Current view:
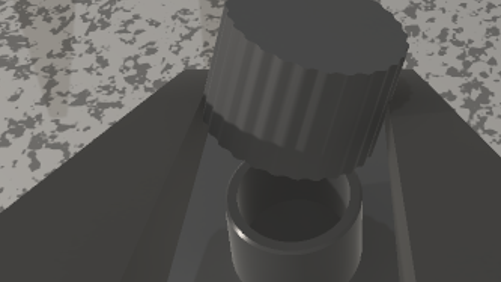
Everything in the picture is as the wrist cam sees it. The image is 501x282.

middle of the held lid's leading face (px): [289, 119]
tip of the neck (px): [293, 193]
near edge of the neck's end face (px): [297, 250]
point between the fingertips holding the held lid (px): [299, 82]
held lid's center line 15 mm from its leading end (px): [314, 34]
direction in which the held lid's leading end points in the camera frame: [-0.26, 0.87, 0.42]
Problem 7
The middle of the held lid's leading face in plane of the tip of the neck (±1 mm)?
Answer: no
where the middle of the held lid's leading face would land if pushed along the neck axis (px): [293, 186]
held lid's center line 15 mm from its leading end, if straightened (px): [285, 44]
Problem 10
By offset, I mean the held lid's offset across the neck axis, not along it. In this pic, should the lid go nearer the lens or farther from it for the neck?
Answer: Nearer
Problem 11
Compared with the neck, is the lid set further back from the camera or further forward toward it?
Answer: Further back
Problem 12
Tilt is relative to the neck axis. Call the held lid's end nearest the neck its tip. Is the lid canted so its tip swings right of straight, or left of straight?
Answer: Left
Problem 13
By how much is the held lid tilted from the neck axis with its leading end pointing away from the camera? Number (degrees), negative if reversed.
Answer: -10.9
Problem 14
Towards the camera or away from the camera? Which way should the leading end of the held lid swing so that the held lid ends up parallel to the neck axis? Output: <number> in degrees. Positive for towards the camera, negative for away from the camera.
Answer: -10.9
